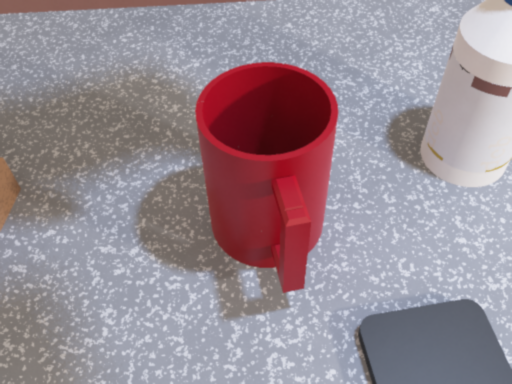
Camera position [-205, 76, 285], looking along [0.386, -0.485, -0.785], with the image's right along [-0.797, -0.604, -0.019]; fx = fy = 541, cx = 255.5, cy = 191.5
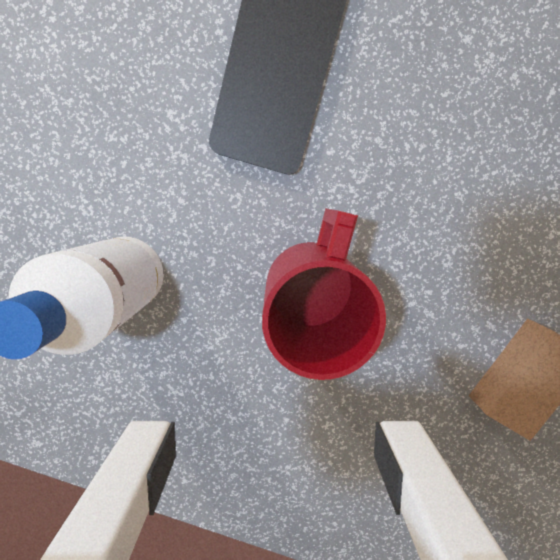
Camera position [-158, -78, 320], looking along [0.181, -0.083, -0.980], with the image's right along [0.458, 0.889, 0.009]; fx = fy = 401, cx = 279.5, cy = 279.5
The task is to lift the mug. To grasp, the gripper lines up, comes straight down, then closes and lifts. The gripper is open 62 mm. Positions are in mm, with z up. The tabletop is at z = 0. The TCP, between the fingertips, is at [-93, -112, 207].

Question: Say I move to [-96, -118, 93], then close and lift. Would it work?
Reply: Yes

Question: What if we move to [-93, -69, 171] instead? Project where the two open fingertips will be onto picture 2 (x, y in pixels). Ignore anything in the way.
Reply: [295, 337] and [453, 338]
